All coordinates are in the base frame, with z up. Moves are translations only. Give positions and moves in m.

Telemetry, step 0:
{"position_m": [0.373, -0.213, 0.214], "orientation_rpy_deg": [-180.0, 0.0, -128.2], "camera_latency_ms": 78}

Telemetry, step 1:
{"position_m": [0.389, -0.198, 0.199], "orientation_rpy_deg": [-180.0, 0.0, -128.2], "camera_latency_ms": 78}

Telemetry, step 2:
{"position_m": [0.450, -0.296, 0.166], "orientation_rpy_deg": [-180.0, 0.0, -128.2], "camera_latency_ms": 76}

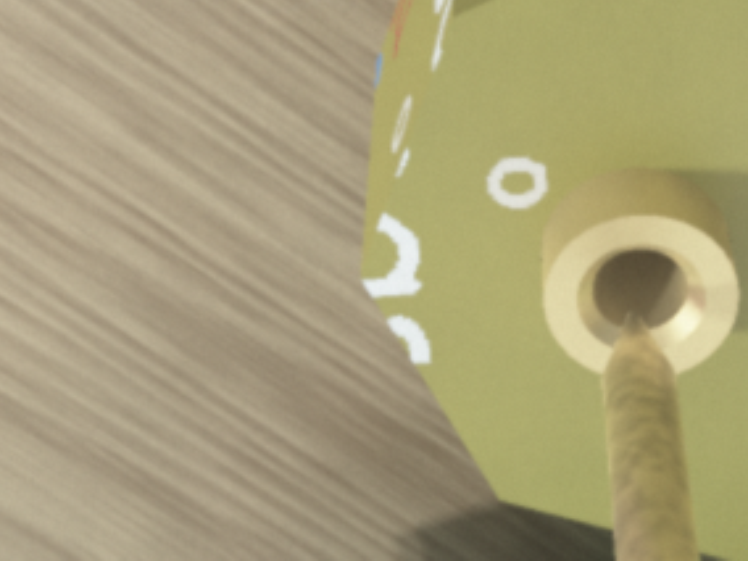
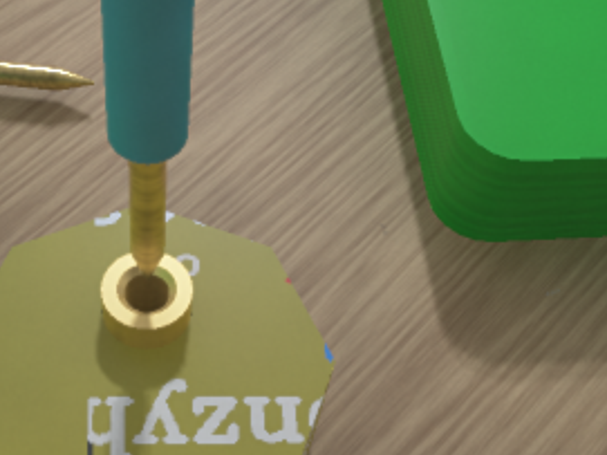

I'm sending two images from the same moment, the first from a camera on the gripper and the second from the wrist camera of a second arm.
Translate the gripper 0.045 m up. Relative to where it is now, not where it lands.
[0.000, 0.000, 0.045]
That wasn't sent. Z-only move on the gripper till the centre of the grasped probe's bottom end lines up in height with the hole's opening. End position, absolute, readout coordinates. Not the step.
[0.450, -0.296, 0.164]
